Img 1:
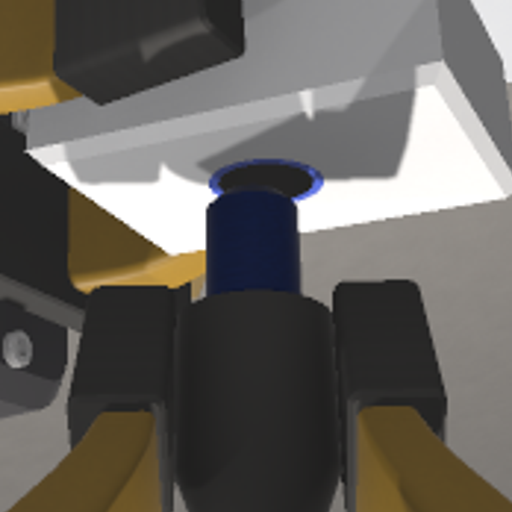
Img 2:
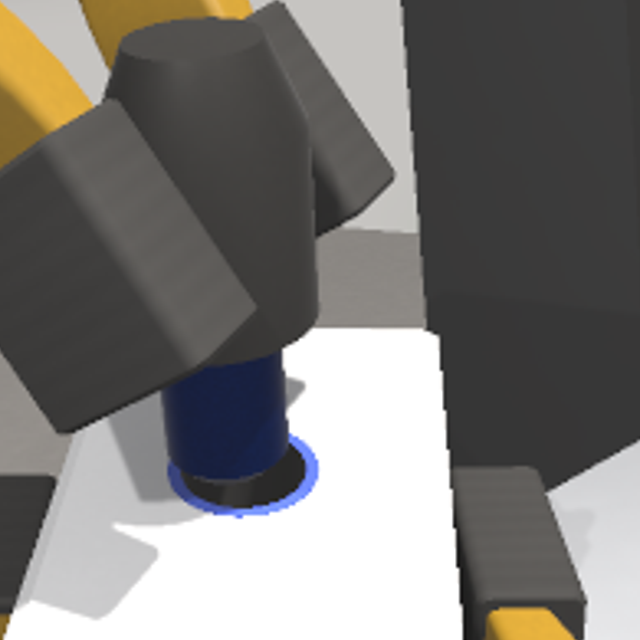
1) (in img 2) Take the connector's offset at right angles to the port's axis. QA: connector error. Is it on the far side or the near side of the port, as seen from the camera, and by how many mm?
Near side, 1.3 mm
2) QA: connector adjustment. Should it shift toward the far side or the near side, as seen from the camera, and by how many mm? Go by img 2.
Far side, 1.3 mm
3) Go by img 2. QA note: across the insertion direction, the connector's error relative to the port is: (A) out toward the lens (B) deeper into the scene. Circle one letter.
A
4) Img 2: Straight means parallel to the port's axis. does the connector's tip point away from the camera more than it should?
no
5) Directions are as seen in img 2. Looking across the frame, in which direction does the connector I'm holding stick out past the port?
To the left.
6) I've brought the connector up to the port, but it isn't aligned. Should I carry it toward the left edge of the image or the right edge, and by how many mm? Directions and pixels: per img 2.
The right edge, 1.2 mm
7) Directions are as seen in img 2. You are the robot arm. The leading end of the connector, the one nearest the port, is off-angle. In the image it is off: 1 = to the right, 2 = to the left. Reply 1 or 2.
1
